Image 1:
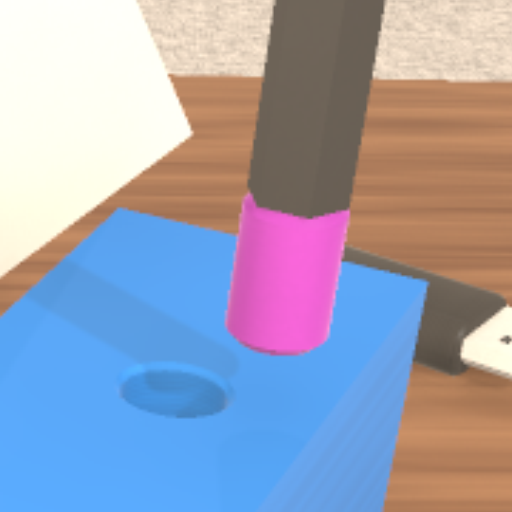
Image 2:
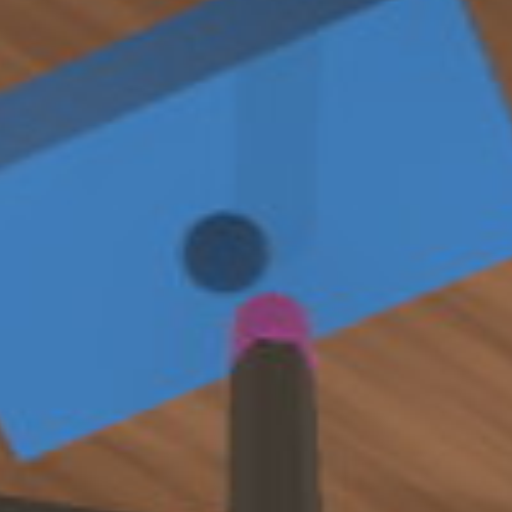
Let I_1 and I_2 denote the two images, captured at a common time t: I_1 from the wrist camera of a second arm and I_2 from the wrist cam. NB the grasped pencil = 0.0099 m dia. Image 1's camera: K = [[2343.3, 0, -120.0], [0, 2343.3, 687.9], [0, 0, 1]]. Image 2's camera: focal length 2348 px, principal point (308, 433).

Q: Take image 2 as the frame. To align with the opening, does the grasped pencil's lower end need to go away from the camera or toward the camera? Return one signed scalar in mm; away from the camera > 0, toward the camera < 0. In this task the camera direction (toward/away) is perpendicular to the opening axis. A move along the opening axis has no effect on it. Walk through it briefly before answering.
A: Image 2: leading end at (271, 327), opening at (225, 255)
Image 1: leading end at (275, 337), opening at (174, 388)
Let g be the gap along the axis, d the offset away from image 2's camera, and s the offset to the right in image 2
s ≈ 5.7 mm
In image 2 it looks 8.6 mm out along the axis: 0.35 g + 0.94 d - 0.03 s = 8.6
In image 1 it looks 6.0 mm out along the axis: 0.89 g - 0.3 d + 0.34 s = 6.0
Solving: g = 6.8 mm, d = 6.8 mm
Answer: -6.8
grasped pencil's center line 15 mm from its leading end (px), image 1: (298, 190)
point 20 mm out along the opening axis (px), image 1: (200, 197)
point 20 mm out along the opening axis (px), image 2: (223, 315)
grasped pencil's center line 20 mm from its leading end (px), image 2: (272, 392)
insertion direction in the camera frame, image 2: [-0.02, -0.42, 0.91]
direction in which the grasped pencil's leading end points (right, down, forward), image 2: [-0.02, -0.42, 0.91]
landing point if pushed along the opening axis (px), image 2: (271, 306)
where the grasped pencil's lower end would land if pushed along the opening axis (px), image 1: (264, 401)
